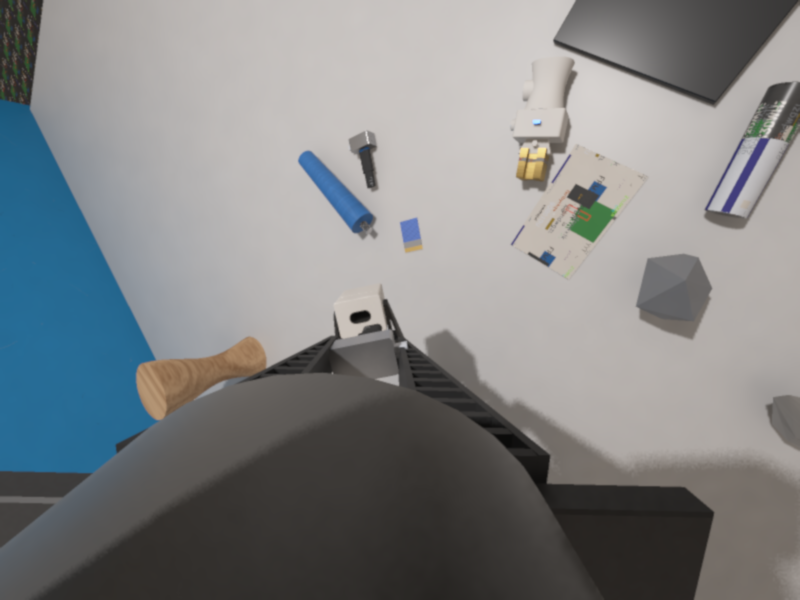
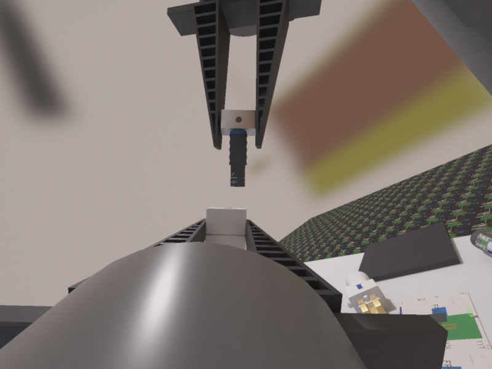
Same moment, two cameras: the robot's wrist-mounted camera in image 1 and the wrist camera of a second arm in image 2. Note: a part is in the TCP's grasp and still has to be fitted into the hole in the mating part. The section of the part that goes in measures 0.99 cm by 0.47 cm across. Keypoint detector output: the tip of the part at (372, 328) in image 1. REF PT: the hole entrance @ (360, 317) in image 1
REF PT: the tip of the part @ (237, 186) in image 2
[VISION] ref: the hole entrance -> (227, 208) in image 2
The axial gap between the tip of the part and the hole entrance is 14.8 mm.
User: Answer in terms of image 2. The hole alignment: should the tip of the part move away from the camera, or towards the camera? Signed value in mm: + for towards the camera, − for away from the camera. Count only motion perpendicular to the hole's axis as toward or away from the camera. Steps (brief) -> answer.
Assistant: Image 2: leading end at (237, 186), hole at (227, 208)
Image 1: leading end at (372, 328), hole at (360, 317)
Let g be the gap along the axis, d the offset away from image 2's camera, and s the offset to the right in image 2
s ≈ 6.6 mm
In image 2 it looks 14.7 mm out along the axis: 1.0 g + 0.02 d = 14.7
In image 1 it looks 3.5 mm out along the axis: 0.25 g - 0.82 d - 0.52 s = 3.5
Solving: g = 14.8 mm, d = -3.9 mm
So: -3.9

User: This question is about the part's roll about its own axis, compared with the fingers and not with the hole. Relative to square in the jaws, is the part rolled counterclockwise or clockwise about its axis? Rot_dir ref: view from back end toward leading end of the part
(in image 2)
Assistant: counterclockwise

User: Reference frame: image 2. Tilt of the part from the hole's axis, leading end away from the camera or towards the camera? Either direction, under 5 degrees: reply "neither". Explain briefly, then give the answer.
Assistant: If it were straight, the part would be seen about 95° from end-on
It's seen about 96° from end-on
Its back end leans 96 - 95 = 1° away from the camera, so its leading end points towards the camera
So: neither

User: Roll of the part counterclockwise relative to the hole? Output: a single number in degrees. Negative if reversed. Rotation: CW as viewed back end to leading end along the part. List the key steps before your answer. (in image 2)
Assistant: Across its leading end, its midline runs from (230, 186) to (244, 186)
Matched to the hole, that would run from (230, 186) to (244, 186)
So it's rolled about 0°
So: 0

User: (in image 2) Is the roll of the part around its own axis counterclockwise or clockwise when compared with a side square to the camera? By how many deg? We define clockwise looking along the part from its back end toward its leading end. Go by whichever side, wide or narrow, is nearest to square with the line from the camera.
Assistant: Hard to tell from this view: somewhere between 23 degrees clockwise and 9 degrees counterclockwise. A closer look or another angle would help.

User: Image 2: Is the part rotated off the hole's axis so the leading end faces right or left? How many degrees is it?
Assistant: 1 degree right

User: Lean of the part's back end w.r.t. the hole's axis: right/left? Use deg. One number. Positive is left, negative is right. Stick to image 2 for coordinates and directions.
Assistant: 1

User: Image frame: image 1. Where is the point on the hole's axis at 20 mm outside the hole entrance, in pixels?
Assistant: (356, 326)

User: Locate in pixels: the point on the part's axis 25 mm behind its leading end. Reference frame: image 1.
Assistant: (368, 342)

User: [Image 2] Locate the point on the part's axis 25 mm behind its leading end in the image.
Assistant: (238, 150)

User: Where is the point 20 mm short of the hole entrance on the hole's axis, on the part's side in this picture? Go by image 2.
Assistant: (228, 179)

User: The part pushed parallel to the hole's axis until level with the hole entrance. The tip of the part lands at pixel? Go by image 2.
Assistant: (237, 208)

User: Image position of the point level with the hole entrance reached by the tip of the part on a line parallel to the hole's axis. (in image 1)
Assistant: (373, 321)

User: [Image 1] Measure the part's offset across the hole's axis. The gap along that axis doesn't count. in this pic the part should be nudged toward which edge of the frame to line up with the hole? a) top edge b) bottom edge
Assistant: a

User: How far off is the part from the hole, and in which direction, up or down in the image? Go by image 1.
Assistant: 2.6 mm down

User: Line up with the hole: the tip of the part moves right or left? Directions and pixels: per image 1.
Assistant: left
